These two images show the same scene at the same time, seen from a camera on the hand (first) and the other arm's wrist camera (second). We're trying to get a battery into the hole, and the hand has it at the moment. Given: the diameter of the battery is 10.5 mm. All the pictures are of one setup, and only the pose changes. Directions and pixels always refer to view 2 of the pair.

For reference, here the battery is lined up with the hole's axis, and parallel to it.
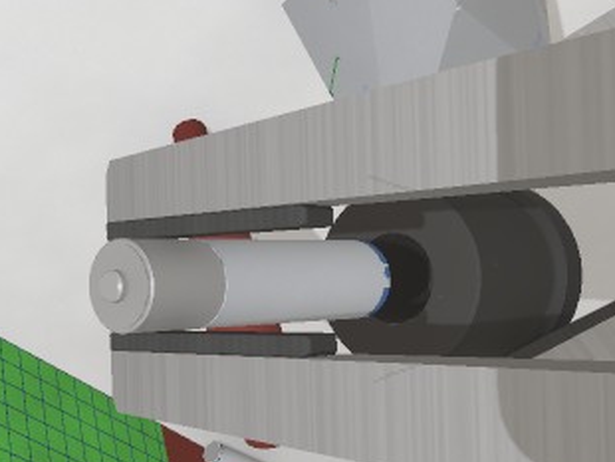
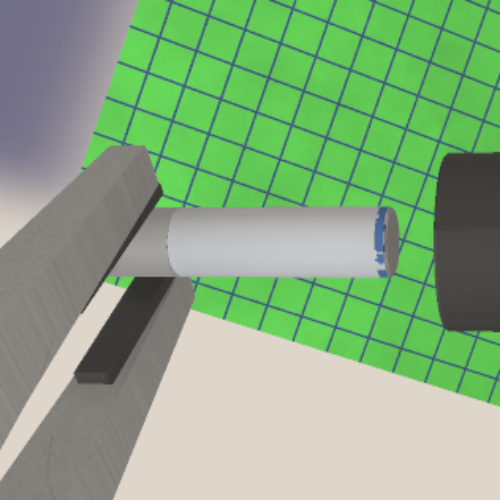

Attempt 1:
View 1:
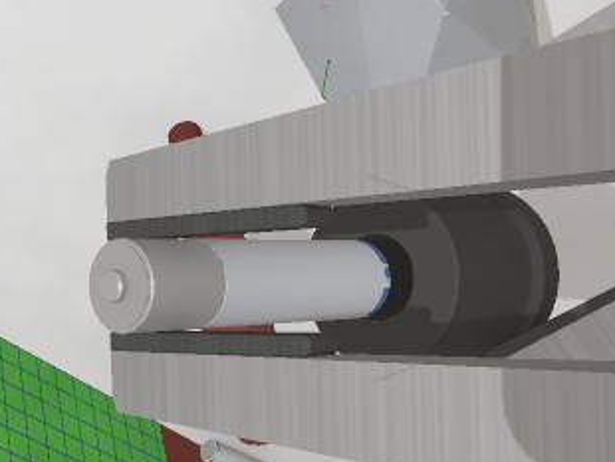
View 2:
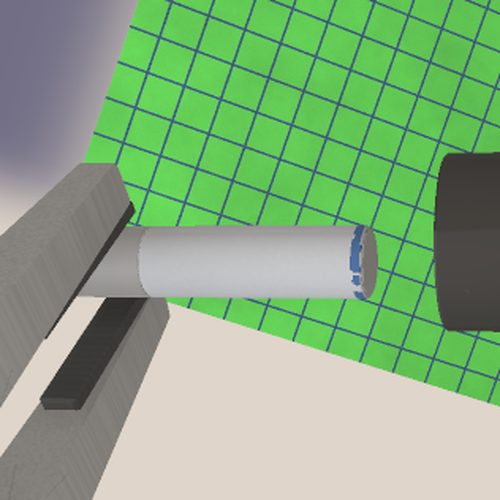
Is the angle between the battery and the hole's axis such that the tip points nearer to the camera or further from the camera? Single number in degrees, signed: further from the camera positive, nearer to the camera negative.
0
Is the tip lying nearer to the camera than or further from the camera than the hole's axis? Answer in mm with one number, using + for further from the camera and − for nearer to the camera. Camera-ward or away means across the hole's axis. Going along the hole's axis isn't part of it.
-4
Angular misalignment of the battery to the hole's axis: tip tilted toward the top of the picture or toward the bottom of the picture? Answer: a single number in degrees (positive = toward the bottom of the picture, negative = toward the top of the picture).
0

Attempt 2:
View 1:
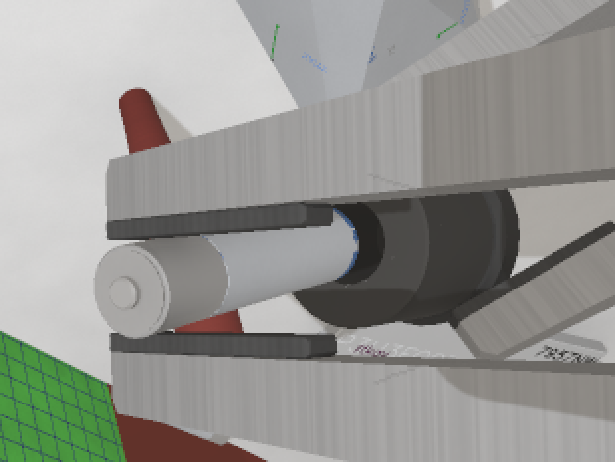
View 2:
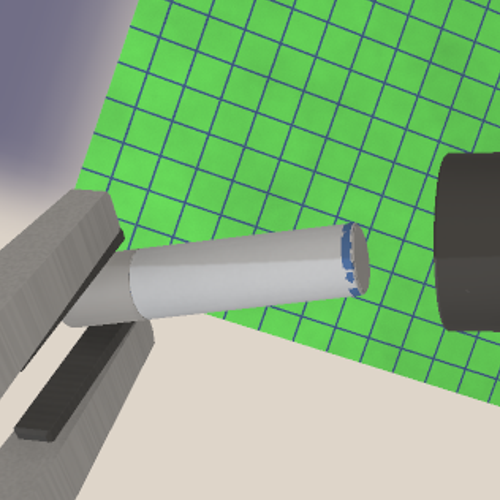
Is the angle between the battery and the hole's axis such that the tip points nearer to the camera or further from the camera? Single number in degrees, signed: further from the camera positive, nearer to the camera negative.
+1
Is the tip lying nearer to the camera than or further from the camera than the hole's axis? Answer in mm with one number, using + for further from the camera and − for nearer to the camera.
-3
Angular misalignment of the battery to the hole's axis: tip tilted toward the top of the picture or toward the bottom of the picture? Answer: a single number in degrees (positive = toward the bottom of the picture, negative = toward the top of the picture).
-7

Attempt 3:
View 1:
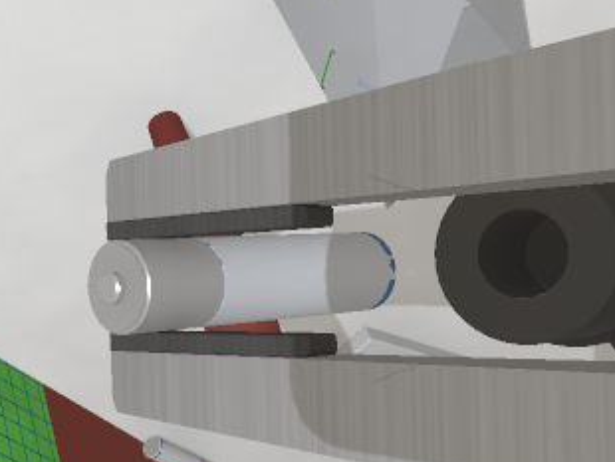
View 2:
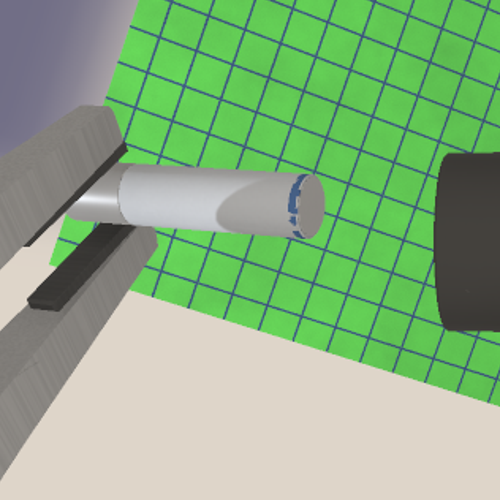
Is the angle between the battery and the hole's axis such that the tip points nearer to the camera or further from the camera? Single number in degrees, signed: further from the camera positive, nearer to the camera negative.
-8
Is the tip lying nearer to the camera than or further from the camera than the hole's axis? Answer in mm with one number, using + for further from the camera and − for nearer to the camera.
+11
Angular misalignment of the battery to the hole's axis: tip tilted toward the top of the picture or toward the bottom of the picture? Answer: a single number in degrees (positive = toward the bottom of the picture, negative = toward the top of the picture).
+4
